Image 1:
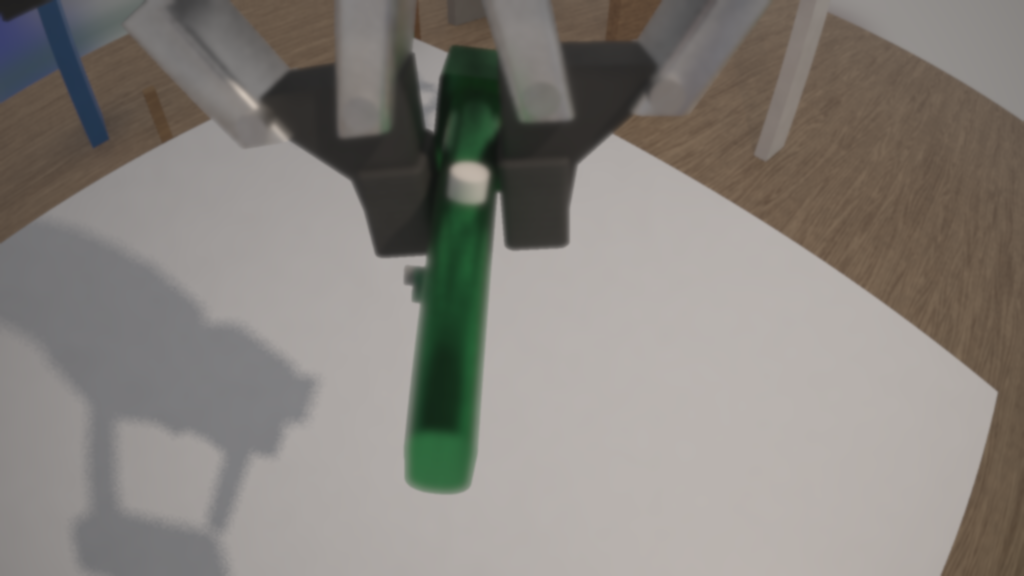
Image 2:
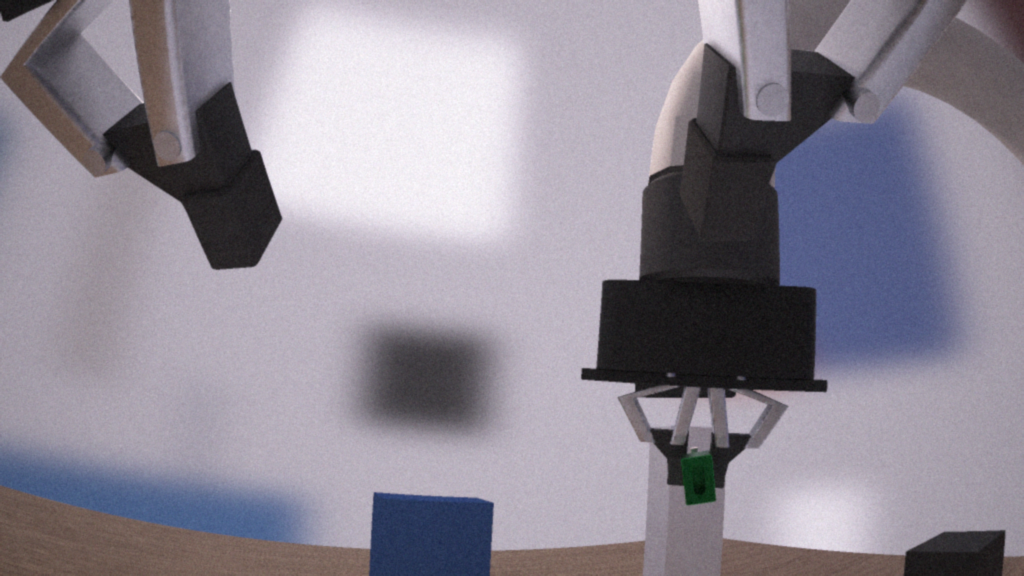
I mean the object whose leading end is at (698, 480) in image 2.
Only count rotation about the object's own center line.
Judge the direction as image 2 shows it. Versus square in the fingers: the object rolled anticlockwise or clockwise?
anticlockwise
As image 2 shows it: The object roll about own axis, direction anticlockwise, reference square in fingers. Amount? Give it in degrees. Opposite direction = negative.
12
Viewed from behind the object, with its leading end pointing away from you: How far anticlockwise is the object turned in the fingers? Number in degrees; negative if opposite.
-12
